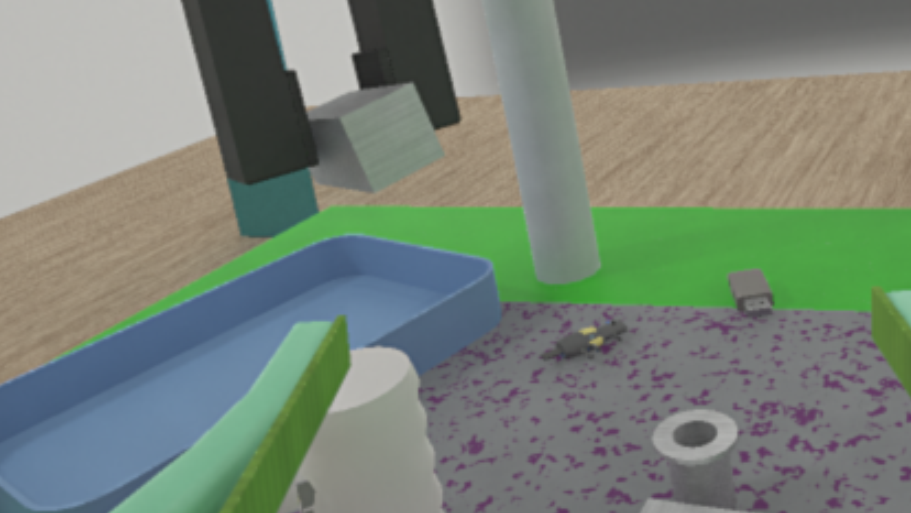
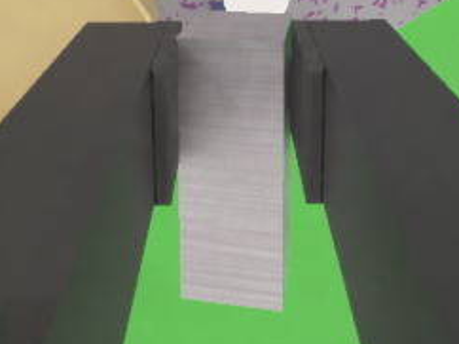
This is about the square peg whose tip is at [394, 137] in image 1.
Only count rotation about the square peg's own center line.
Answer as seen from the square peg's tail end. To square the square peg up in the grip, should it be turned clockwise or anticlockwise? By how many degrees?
Anticlockwise, 11 degrees
